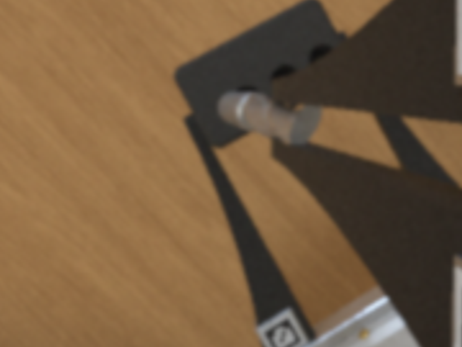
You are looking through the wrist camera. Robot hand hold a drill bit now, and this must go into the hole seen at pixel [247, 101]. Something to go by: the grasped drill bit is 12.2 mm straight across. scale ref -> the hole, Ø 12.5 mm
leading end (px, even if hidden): (233, 107)
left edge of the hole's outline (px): (231, 100)
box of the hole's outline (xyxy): [232, 85, 262, 116]
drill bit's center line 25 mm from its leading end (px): (245, 110)

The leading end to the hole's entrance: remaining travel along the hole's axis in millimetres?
Can't tell exactly when looking along the axis: roughly 0 to 19 mm. A look from the side would settle it.
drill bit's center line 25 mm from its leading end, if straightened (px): (235, 105)
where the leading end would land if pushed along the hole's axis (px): (232, 108)
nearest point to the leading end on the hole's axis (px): (248, 100)

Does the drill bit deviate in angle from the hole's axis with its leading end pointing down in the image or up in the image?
up

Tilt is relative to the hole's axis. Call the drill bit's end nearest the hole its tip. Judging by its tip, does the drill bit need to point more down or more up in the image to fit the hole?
down

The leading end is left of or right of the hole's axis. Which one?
left

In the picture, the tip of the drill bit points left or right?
left

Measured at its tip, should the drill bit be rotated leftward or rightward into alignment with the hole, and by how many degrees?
Rightward, 8°

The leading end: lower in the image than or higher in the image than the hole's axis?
lower

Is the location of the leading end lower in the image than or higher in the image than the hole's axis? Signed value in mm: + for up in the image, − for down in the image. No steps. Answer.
-3.0
